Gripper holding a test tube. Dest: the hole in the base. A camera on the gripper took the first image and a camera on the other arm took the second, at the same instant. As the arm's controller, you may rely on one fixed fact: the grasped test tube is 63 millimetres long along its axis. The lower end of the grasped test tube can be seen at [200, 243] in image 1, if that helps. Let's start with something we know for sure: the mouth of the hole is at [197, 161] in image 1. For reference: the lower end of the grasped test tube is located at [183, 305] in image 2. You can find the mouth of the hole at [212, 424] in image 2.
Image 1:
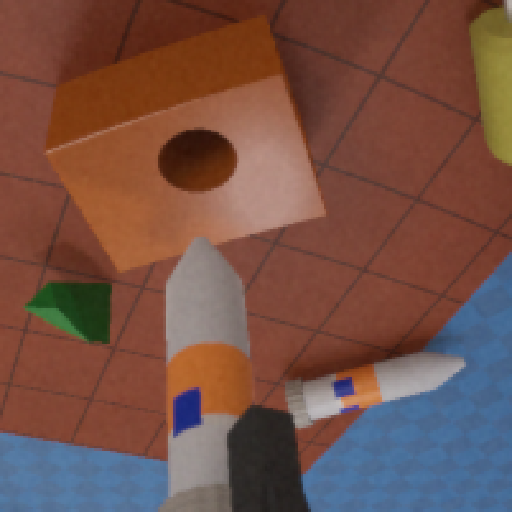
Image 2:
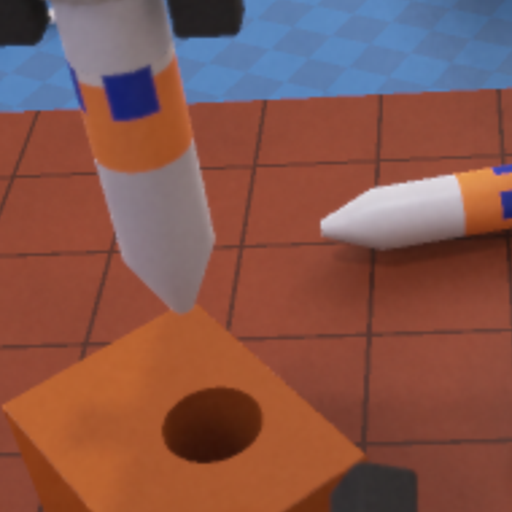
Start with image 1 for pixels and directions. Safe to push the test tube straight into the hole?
Yes. It's lined up and straight, so slide it straight in.
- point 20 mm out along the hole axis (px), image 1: [202, 219]
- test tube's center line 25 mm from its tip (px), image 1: [207, 341]
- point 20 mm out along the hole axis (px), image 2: [191, 340]
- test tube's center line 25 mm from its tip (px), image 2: [151, 177]
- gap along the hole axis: 26.9 mm
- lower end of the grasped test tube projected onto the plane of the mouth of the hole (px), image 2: [211, 421]
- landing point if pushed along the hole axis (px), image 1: [195, 161]
